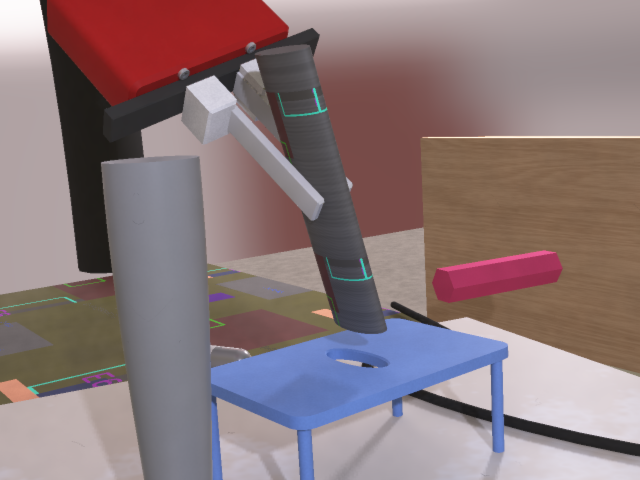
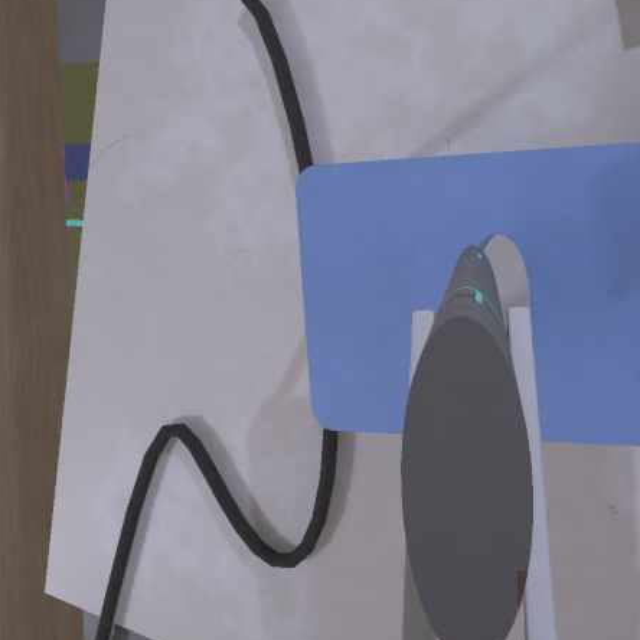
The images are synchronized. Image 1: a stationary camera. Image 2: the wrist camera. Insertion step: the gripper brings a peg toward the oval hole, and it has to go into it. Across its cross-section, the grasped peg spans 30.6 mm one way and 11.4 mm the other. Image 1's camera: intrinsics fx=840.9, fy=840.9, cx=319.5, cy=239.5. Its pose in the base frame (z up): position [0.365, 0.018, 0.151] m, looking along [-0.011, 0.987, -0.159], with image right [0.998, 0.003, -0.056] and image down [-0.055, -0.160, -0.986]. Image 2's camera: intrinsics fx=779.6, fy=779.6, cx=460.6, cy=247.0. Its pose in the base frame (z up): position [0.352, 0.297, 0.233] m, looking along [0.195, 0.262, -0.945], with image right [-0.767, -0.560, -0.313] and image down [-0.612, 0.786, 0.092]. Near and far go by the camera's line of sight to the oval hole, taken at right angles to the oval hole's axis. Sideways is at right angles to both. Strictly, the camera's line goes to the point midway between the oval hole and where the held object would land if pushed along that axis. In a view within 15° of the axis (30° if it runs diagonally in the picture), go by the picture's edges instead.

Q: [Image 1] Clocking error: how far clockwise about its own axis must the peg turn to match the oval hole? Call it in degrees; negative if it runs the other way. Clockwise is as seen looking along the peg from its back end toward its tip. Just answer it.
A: -1
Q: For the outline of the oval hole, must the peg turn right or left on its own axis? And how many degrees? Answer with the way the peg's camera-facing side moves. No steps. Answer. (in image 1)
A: right, 1 degree
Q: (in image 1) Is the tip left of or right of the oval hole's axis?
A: right
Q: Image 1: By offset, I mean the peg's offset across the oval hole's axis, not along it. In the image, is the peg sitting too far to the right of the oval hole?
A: Yes
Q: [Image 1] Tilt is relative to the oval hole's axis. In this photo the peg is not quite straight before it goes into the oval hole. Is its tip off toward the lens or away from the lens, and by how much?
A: Away from the lens, 12°
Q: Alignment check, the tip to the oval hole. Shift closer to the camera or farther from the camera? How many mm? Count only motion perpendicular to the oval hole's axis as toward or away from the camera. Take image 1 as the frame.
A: closer, 1.3 mm
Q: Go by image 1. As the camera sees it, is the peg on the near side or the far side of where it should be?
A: the far side
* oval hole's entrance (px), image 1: x=356, y=357
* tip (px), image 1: x=359, y=324
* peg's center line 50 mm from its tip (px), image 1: x=328, y=213
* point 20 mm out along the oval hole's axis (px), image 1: x=354, y=310
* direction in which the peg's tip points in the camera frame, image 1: [0.26, 0.90, 0.35]
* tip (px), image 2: x=475, y=310
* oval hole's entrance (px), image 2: x=500, y=302
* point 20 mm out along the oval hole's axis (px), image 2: x=477, y=316
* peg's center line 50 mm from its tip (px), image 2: x=473, y=350
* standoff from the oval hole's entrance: 13.8 mm
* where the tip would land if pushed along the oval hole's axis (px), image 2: x=491, y=301
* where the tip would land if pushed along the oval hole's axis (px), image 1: x=361, y=356
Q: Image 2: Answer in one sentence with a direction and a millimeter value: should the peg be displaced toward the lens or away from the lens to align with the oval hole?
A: It should be displaced 1.9 mm toward the lens.
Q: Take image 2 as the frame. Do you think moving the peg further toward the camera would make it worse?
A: No
